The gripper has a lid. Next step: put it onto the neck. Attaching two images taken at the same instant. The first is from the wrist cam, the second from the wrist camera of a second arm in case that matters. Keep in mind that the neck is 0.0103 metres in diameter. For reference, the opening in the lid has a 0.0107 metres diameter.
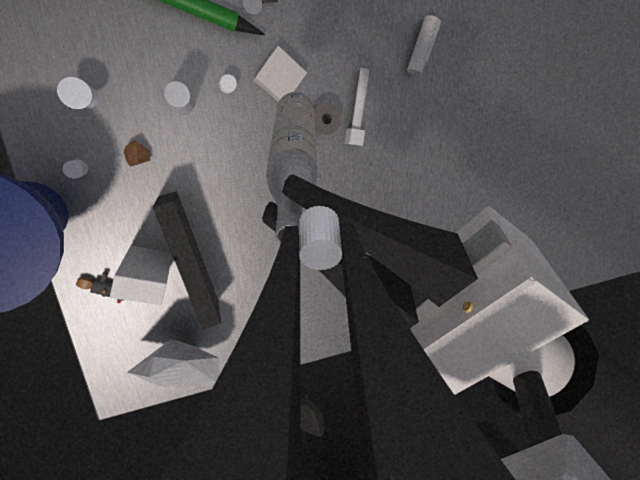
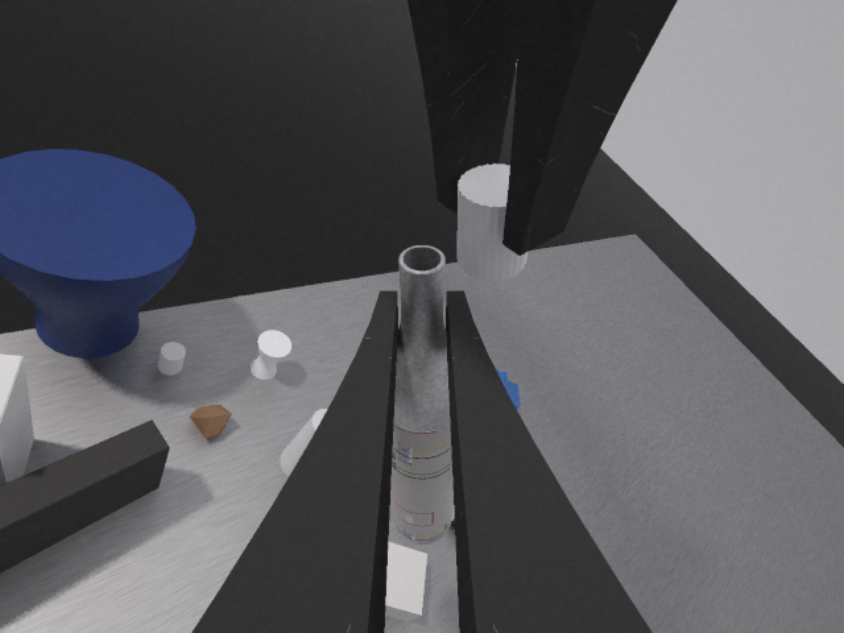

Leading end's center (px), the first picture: (319, 221)
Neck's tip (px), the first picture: (288, 236)
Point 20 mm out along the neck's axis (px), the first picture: (286, 272)
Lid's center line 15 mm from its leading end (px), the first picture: (320, 249)
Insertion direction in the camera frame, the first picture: [-0.03, -0.63, 0.77]
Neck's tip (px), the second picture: (421, 258)
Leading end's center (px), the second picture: (491, 257)
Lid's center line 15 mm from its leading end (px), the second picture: (496, 196)
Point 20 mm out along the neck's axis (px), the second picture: (421, 176)
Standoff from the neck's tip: 3 mm
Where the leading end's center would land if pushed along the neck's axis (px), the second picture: (489, 270)
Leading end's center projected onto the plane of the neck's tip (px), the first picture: (318, 216)
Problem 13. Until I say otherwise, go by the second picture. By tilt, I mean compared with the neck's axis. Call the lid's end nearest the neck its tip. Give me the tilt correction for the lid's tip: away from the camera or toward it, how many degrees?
Toward the camera, 2.3°
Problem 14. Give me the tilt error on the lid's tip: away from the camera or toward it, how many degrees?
Away from the camera, 2.3°
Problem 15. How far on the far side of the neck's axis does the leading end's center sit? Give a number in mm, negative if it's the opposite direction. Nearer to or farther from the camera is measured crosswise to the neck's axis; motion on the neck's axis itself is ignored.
-3
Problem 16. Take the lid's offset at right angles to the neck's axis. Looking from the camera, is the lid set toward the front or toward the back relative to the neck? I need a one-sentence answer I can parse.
It is set toward the front.
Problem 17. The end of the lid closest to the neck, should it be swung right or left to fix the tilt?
It should be swung left.
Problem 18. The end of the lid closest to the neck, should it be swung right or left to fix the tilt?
It should be swung left.
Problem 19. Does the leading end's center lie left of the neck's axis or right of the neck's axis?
Right
